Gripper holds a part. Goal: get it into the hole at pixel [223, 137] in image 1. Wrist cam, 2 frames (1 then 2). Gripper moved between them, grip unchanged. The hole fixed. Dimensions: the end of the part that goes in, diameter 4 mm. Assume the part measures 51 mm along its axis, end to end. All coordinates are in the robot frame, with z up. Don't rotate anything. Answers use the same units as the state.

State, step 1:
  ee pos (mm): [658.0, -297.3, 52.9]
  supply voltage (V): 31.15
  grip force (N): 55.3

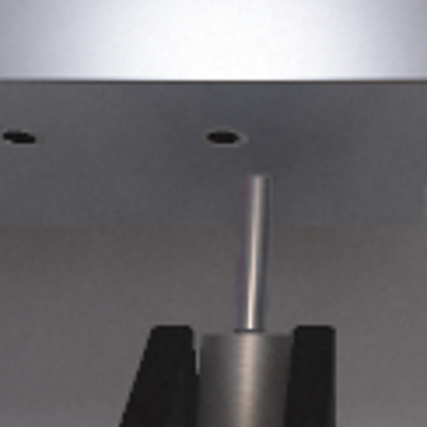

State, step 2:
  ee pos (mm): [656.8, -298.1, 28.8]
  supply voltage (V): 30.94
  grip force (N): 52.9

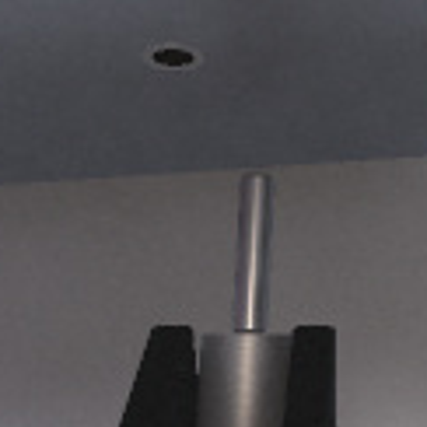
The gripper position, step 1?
[658.0, -297.3, 52.9]
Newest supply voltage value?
30.94 V
